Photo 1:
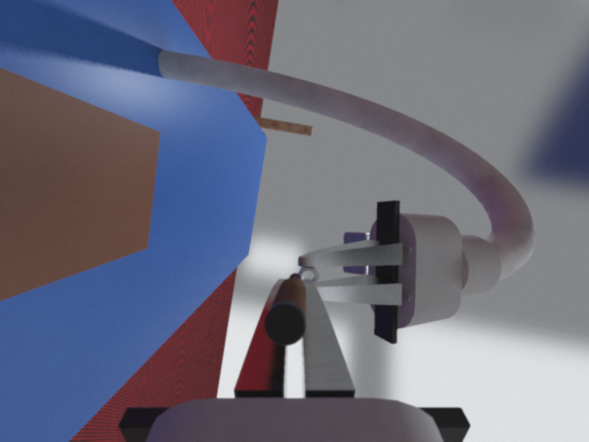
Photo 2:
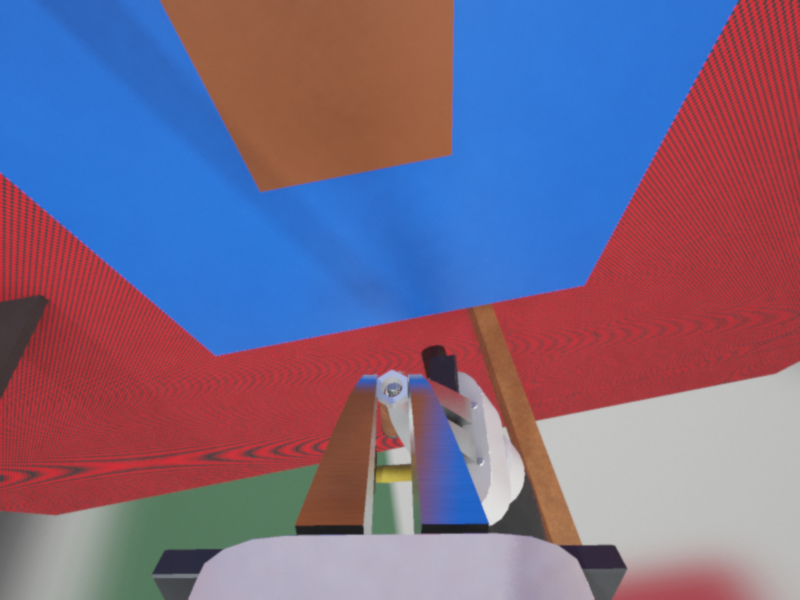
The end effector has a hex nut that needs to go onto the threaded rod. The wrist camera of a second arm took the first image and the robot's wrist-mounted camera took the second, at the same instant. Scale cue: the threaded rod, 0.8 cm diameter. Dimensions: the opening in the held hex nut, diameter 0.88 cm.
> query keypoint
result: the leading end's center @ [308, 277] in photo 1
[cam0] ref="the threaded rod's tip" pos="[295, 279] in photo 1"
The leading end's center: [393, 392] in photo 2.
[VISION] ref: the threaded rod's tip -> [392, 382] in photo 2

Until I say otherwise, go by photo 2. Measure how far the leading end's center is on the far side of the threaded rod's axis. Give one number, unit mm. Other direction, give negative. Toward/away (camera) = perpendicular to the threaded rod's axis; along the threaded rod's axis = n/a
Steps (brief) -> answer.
Leading end at [393, 392], threaded rod at [392, 382]
Gap along the axis ≈ 9.2 mm
Pushed straight on, it lands at [393, 399]
Its miss has a component of 17.1 px to the near side
Scale that way ≈ 2.13 px/mm
Offset = 17.1 / 2.13 = 8.0 mm
Final answer: -8.0

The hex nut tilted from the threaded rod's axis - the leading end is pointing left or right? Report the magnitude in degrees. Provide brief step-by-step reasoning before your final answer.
Leading end at [393, 392]
10 mm back along its center line: [390, 383]
If it were straight, that would be at [393, 383]
The difference has a component of 3.1 px left
At about 2.48 px/mm, that's 3.1 / 2.48 = 1.2 mm
Its rear end leans asin(1.2 / 10) = 7° that way, so its leading end points right
Final answer: 7 deg right

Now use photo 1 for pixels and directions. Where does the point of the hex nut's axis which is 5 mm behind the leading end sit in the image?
[308, 274]

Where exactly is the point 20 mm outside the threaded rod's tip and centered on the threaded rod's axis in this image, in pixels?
[296, 273]

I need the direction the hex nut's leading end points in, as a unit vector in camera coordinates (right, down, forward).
[-0.05, 0.11, -0.99]

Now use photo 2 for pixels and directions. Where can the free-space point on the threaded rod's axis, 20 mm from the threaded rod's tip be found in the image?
[392, 364]

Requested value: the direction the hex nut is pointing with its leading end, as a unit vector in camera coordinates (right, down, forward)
[0.11, 0.56, 0.82]

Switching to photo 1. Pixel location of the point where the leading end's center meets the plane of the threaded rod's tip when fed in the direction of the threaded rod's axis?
[308, 280]
